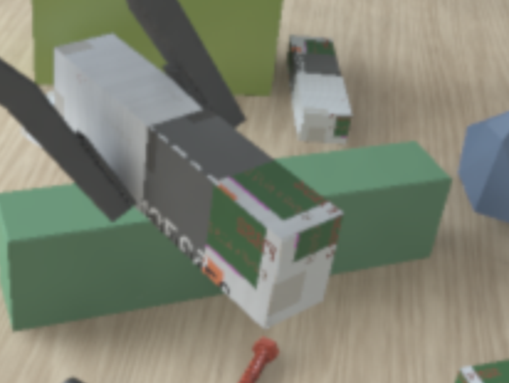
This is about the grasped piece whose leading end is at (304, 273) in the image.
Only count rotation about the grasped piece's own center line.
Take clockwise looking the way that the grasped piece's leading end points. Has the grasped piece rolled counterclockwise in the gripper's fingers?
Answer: yes
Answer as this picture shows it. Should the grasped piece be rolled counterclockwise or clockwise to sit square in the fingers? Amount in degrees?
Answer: counterclockwise, 31°
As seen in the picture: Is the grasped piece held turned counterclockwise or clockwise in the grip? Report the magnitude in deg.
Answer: clockwise, 31°
